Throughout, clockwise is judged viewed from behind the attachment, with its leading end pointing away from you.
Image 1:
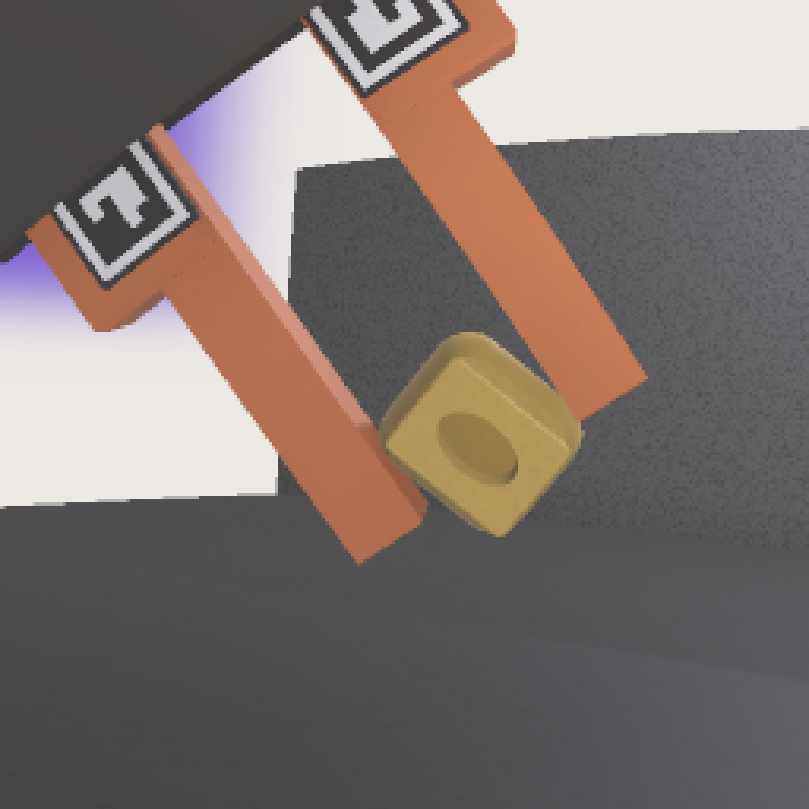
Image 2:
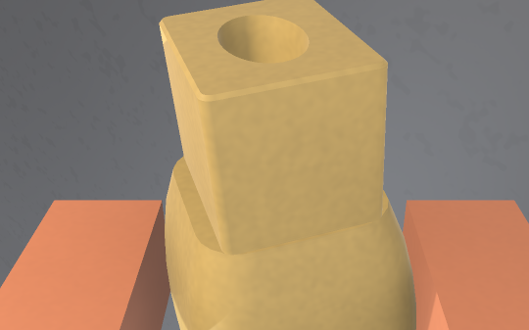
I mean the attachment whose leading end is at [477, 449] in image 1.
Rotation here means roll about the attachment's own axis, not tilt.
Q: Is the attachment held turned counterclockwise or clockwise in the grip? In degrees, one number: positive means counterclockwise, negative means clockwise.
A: -17
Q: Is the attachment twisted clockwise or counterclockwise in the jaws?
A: Clockwise
